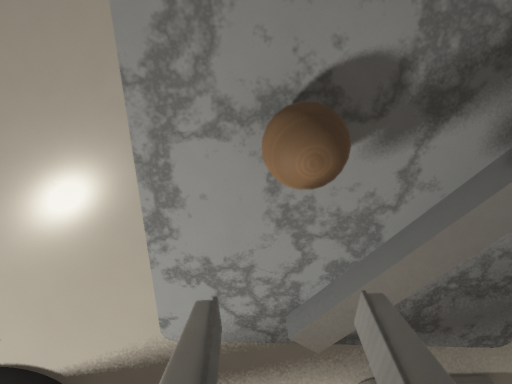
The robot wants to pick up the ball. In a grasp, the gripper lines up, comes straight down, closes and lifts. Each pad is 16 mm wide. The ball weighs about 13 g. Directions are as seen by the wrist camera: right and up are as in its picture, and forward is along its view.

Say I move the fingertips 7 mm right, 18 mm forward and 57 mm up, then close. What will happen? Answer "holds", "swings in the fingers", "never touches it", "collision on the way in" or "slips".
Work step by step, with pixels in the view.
Open fingertips: (242, 147) and (355, 143)
Their height above the table: 19 mm
Way in: clear.
The fingers overlap it by 16 mm from their tips.
Width at the pads: 33 mm
Once gripped, the pads press on it about 10° from head-on.
Weight: about 13 g
Center of mass: (304, 146), 2 mm horizontally from the middle of where it's gripped
The pads can hold that.
Answer: holds
